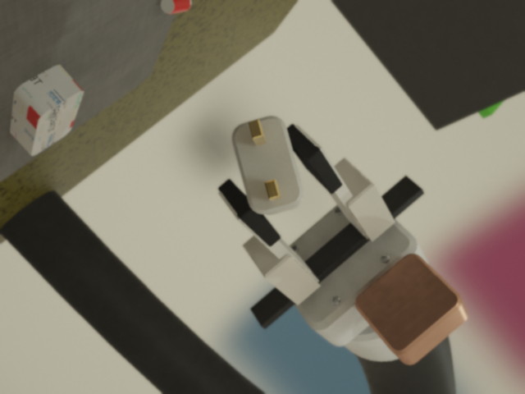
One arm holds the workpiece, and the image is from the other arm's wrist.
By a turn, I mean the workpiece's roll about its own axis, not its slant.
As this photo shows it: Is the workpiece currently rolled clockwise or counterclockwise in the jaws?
Clockwise
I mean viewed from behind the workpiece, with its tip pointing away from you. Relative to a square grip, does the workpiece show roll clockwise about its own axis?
No
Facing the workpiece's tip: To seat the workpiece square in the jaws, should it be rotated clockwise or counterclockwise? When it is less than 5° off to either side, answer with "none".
Counterclockwise
